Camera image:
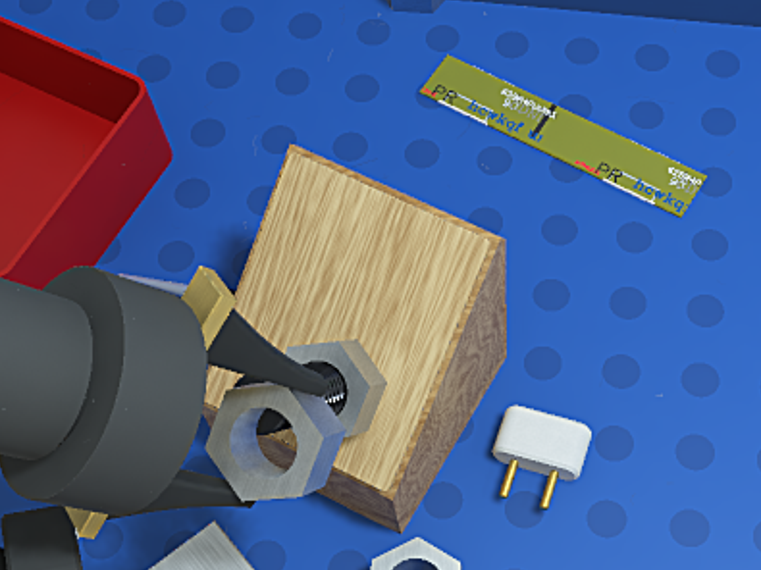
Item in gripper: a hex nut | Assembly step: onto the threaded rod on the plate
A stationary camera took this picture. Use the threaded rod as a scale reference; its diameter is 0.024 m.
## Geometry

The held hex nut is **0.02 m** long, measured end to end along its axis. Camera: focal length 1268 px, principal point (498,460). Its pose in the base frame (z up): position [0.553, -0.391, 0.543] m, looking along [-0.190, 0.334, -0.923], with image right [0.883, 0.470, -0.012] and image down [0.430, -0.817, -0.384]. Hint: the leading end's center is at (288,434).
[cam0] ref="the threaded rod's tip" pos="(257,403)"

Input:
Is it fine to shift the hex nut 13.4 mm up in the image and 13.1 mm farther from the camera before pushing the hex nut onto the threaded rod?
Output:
Yes. It's already straight, so go ahead.

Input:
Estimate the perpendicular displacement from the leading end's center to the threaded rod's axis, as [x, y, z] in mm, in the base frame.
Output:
[-18.5, 2.4, 1.6]

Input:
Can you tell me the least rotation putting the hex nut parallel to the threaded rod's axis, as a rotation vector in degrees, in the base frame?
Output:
[-1, -1, -1]

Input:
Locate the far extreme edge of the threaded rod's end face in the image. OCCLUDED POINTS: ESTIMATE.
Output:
(231,409)

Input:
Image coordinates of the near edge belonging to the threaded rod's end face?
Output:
(284,397)

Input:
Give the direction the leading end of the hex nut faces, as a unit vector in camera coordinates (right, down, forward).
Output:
[0.26, -0.16, 0.95]

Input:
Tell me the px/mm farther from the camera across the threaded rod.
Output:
2.5

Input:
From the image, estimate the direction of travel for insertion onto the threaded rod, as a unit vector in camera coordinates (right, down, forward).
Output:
[0.27, -0.13, 0.95]

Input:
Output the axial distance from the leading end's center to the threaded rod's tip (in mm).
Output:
8.5

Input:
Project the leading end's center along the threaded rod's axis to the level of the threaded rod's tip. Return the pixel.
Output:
(298,432)

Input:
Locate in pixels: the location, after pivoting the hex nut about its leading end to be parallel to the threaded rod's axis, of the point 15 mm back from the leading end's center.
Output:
(269,439)

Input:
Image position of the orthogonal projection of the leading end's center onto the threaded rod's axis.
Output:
(247,405)
